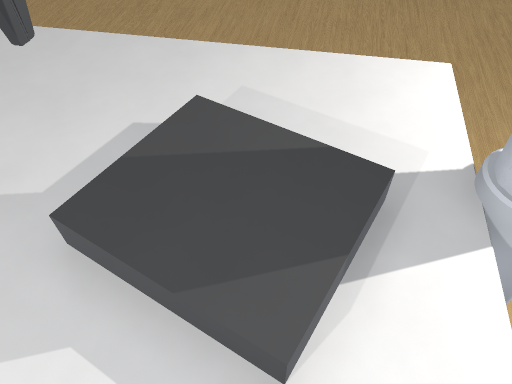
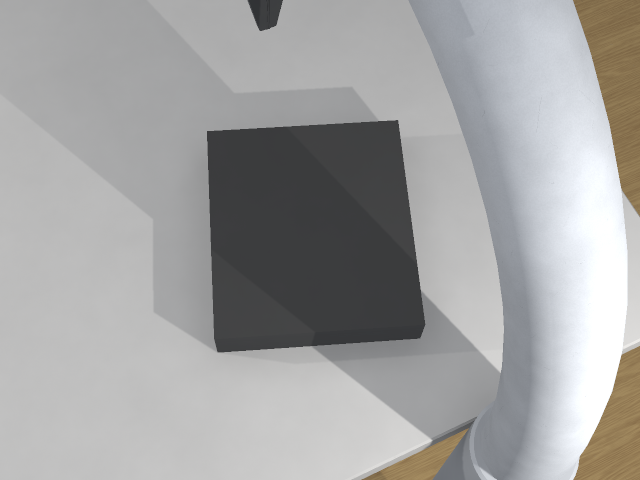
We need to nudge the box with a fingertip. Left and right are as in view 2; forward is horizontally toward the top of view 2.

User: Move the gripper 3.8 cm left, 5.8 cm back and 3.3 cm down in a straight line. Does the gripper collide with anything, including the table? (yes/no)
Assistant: no
